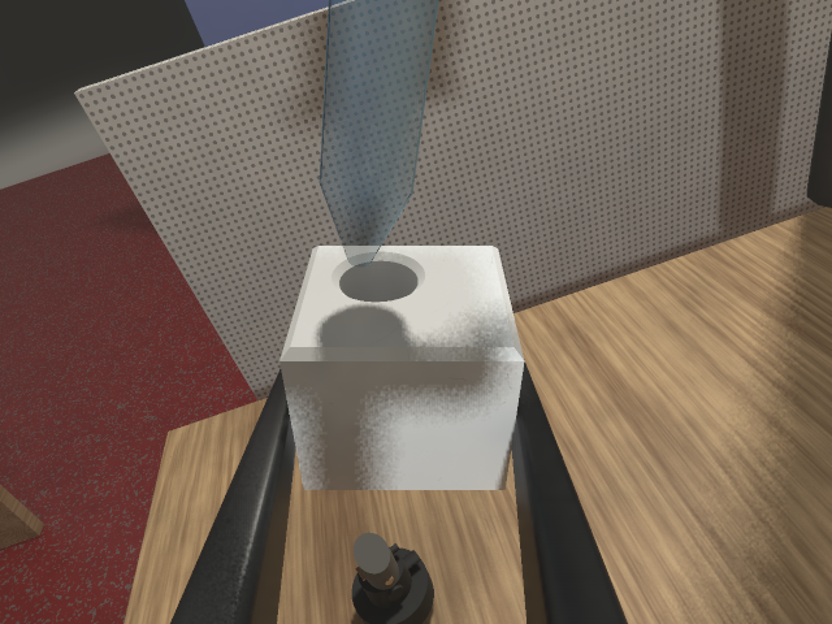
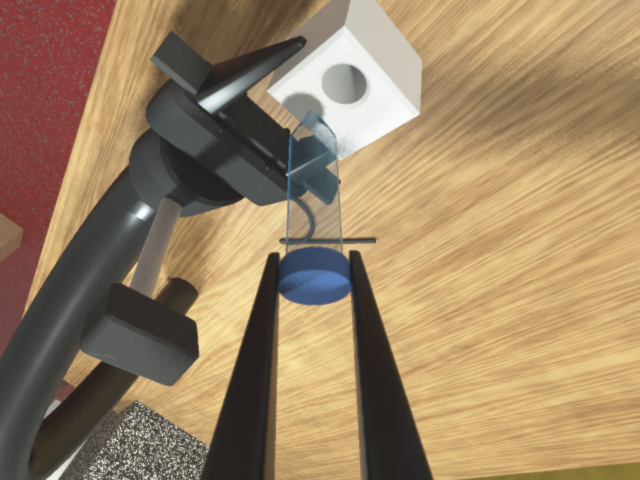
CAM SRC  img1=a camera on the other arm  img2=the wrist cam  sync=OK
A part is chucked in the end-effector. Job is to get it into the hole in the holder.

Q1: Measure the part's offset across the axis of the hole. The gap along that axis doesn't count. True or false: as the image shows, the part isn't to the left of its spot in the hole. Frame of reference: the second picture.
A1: False
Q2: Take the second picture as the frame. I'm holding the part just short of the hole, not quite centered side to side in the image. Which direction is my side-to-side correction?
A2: Rightward.
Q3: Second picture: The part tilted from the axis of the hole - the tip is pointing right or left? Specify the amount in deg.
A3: 10.1° left
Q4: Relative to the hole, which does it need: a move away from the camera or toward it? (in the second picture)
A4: toward
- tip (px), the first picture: (359, 262)
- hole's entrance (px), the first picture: (378, 275)
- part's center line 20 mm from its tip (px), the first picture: (368, 167)
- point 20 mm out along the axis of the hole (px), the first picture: (374, 196)
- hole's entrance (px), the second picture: (343, 87)
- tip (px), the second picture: (312, 114)
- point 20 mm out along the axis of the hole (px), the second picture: (336, 118)
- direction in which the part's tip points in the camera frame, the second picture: [-0.02, -0.82, 0.58]
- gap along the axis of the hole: 11 mm
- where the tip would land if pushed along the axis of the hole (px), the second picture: (317, 98)
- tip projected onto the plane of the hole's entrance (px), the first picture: (362, 305)
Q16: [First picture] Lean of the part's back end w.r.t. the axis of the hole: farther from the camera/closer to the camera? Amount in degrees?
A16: 6.0° farther
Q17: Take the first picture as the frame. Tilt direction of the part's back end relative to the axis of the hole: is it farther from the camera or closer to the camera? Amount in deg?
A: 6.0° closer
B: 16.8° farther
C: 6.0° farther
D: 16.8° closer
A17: C
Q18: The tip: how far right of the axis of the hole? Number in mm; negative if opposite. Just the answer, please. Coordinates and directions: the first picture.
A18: -4
